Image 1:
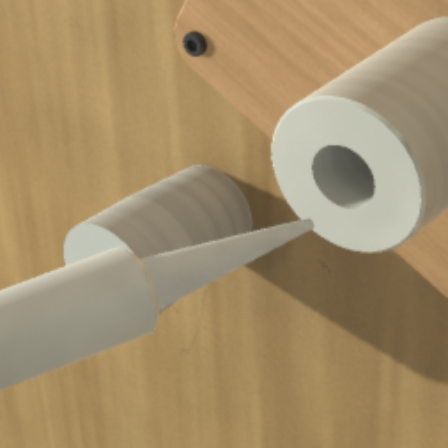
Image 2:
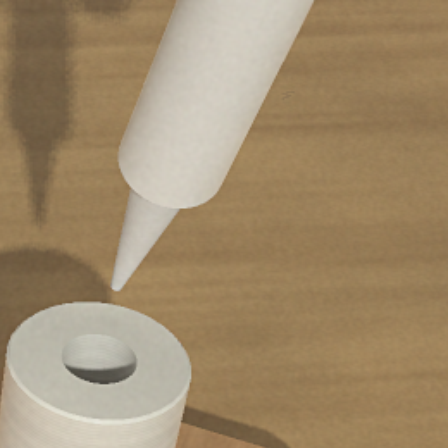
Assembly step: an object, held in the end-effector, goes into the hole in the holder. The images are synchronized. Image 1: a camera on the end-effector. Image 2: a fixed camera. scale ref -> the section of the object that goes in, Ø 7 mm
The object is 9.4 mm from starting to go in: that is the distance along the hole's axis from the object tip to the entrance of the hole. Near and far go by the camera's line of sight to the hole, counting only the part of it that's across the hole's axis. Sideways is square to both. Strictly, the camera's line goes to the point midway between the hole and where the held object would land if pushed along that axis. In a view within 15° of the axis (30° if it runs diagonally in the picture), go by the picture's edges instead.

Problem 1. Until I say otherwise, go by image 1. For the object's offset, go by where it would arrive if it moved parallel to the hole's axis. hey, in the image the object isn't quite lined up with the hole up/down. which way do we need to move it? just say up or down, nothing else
up

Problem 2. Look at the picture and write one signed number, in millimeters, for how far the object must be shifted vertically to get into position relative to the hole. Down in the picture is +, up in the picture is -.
-2 mm

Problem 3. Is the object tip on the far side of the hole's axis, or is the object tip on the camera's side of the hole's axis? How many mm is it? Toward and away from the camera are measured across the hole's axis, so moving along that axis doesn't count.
1 mm to the camera's side

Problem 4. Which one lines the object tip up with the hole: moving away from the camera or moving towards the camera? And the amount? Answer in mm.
1 mm away

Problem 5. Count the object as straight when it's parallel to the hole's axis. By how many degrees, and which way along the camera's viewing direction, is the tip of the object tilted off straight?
15° toward the camera

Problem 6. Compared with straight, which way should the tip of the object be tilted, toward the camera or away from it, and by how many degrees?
Away from the camera, 15°

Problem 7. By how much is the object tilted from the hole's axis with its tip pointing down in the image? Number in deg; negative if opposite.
13

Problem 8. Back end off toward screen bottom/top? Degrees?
Toward screen top, 13°
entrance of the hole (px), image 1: (342,177)
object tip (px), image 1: (310,223)
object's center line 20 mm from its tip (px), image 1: (165,278)
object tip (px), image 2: (116,285)
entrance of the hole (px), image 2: (99,358)
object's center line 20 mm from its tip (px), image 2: (160,187)
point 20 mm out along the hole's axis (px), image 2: (123,223)
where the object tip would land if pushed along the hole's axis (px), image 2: (105,346)
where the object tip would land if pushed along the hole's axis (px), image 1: (357,190)
